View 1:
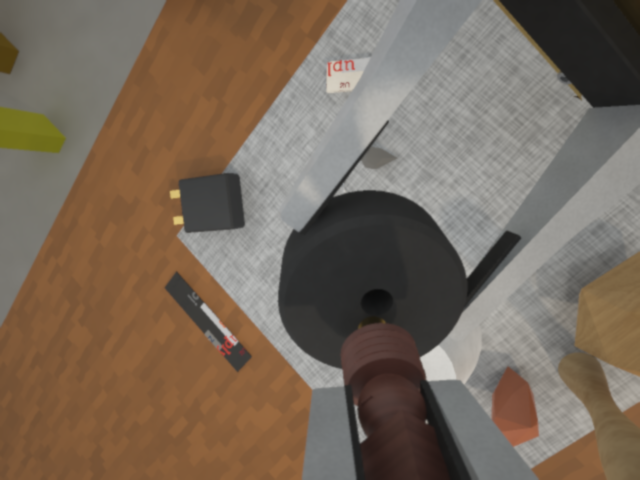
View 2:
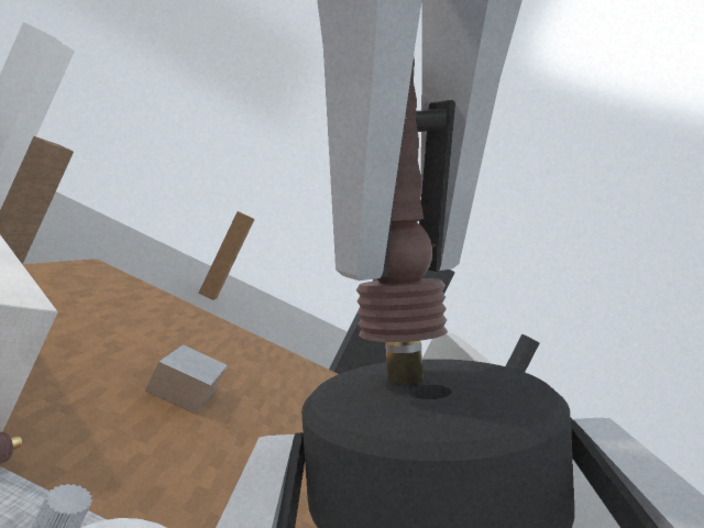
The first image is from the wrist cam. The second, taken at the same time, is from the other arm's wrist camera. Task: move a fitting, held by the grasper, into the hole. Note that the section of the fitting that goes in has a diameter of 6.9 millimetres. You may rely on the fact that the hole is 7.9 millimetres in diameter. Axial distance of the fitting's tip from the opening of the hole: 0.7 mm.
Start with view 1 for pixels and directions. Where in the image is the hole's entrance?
[376, 302]
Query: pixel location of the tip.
[372, 326]
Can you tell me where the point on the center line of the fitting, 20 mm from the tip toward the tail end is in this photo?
[386, 390]
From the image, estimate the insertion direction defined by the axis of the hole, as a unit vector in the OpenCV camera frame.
[-0.03, -0.45, 0.89]
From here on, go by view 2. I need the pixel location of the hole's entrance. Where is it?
[429, 391]
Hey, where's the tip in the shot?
[405, 379]
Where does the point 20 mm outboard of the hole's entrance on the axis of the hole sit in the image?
[423, 282]
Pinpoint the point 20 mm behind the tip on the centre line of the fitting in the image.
[399, 277]
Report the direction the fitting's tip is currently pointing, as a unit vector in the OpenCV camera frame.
[0.06, 1.00, 0.03]
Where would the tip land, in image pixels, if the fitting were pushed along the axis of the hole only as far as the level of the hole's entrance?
[405, 382]
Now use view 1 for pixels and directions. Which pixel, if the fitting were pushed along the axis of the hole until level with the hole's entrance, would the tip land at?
[371, 325]
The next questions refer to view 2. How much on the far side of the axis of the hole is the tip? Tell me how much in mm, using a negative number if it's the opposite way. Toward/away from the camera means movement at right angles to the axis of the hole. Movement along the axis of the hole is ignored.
+5.4
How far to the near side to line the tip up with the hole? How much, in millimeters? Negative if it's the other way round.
+5.4
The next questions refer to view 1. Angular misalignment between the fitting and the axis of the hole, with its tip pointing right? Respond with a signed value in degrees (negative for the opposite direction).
0
